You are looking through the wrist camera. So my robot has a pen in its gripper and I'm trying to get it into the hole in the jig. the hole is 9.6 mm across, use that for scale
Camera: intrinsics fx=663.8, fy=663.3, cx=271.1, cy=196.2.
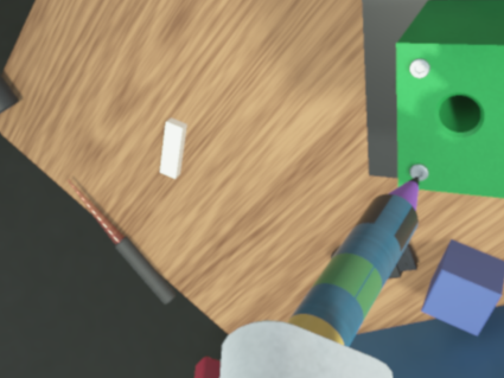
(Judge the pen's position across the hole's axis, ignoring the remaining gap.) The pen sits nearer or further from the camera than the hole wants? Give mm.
Nearer, 1 mm.
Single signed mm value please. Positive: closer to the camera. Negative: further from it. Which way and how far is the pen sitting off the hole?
1
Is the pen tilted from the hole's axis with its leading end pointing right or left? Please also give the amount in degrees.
5° right
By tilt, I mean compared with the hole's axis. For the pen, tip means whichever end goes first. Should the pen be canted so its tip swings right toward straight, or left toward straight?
Left
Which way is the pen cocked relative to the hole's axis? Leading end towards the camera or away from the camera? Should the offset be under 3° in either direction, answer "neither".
Towards
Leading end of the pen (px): x=417, y=178
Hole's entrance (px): x=459, y=115
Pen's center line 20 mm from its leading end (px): x=380, y=236
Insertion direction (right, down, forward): [0.38, -0.50, 0.78]
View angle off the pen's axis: 35°
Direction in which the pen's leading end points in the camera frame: [0.47, -0.51, 0.72]
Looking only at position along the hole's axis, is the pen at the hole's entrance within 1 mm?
No
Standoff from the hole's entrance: 35 mm
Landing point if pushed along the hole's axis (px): x=448, y=106
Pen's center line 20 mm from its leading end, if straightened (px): x=391, y=235
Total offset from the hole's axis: 3 mm
